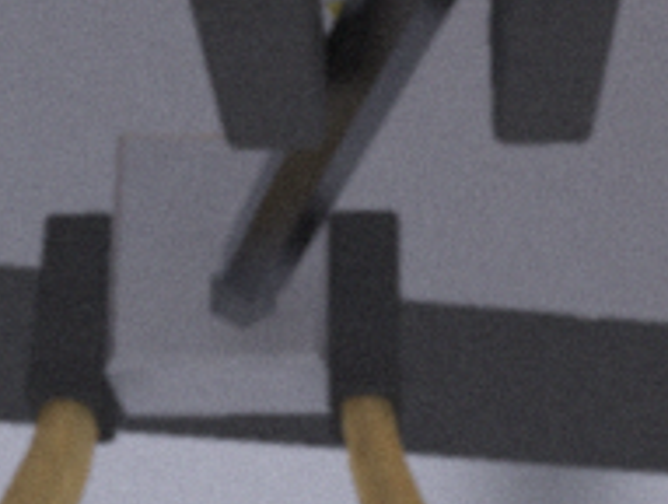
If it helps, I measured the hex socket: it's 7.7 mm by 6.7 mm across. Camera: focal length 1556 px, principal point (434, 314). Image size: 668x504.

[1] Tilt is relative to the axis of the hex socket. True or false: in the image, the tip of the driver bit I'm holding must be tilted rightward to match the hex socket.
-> True
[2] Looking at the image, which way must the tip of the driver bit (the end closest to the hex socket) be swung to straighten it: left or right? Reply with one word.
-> right
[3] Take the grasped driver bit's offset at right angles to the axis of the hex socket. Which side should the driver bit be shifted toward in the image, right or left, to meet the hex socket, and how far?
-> Left, 1 mm
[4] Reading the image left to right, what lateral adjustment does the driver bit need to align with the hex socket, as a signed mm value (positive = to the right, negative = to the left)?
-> -1 mm
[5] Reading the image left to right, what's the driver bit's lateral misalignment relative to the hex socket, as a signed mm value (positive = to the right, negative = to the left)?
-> +1 mm
